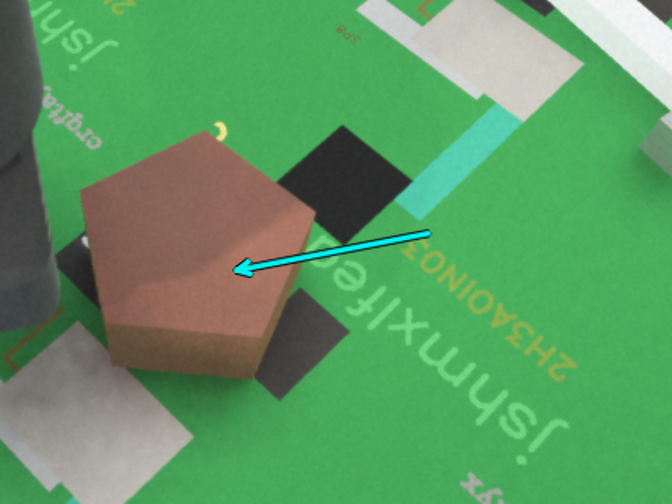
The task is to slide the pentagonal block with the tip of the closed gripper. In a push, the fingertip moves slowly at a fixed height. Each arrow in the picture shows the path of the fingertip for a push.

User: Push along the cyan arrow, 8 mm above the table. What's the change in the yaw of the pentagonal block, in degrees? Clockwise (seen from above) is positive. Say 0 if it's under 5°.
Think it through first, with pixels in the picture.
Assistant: The push goes from (428, 233) to (237, 270).
In the picture, it goes mostly left.
The center of mass is at (192, 261). Projected to the push's height, it's at (191, 276).
The push's line passes through the center of mass.
Pushing left, through the center of mass, slides it with almost no turn.
Answer: 0
